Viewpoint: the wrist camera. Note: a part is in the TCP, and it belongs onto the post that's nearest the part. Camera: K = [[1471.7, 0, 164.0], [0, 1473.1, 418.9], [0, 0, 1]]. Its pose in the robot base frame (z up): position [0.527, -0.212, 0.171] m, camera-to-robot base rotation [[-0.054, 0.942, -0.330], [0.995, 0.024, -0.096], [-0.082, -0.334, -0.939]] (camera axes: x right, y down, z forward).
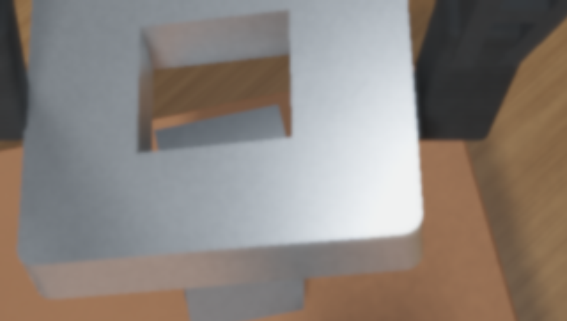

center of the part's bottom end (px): [224, 122]
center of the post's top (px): [228, 172]
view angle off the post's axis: 29°
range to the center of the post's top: 19.8 cm
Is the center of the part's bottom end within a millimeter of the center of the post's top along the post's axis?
no
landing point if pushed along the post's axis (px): [229, 177]
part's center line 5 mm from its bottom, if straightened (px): [223, 100]
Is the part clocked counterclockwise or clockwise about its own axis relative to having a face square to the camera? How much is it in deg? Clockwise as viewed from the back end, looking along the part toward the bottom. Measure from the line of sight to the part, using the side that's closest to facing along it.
12° clockwise
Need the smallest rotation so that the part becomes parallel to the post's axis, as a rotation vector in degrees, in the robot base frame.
[-7, 4, 0]
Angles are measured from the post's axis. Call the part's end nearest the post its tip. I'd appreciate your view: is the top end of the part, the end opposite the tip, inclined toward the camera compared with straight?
No
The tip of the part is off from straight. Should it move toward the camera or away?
away
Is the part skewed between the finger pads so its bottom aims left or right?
right
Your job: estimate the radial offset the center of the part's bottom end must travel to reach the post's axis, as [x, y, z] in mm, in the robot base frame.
[-0.8, -0.2, 0.0]
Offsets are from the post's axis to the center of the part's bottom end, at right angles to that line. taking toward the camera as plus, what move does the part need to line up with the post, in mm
-0.8 mm
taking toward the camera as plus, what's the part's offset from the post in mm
+0.8 mm
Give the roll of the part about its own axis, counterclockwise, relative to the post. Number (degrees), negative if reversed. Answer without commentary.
-11
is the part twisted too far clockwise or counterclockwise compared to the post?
clockwise
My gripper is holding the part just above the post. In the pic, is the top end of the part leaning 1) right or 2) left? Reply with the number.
2
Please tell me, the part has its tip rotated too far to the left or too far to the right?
Too far to the right.
